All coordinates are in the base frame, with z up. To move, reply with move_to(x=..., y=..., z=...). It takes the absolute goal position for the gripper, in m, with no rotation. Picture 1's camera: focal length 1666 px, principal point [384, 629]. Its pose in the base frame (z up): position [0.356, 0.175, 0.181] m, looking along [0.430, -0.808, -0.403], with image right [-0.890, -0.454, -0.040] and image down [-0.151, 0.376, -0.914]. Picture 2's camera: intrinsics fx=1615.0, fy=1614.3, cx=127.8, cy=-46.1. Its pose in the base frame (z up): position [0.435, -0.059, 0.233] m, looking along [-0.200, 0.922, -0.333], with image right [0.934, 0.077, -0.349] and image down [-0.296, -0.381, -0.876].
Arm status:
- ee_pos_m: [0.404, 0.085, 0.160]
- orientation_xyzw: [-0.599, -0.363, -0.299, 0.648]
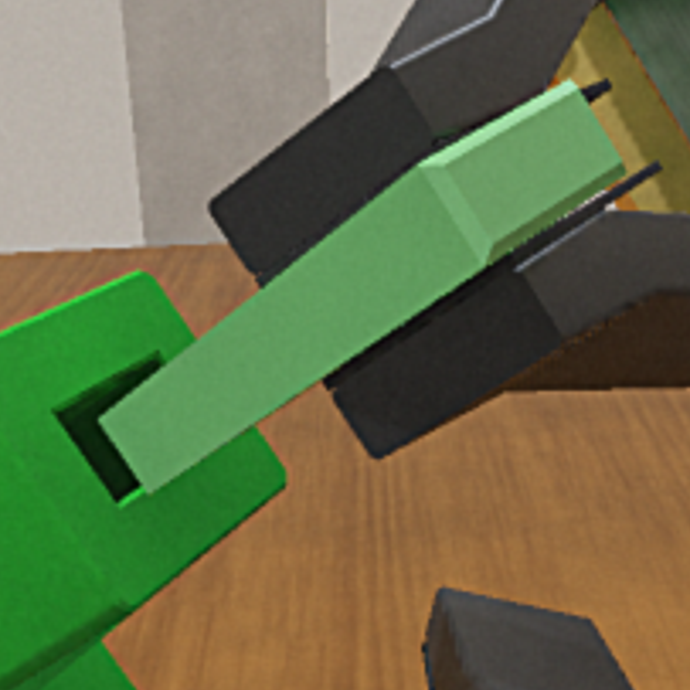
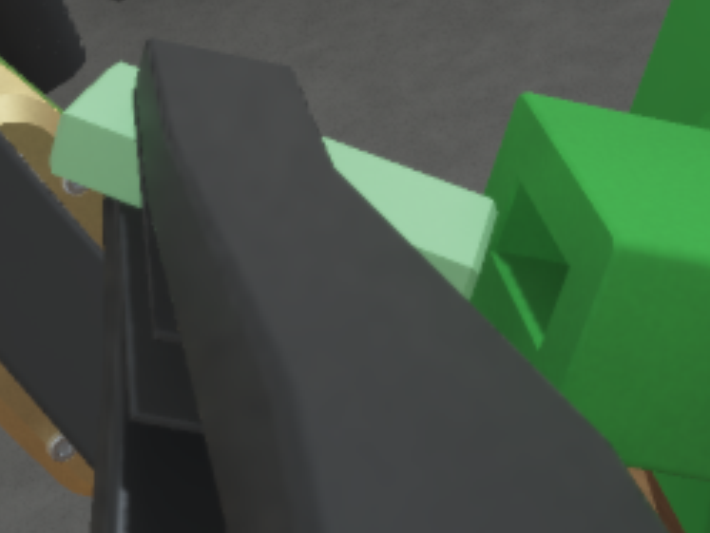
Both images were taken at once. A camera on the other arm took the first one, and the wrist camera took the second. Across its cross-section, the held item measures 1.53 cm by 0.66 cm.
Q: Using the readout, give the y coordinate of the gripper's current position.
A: 0.085 m

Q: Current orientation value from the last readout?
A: [-0.599, -0.363, -0.299, 0.648]
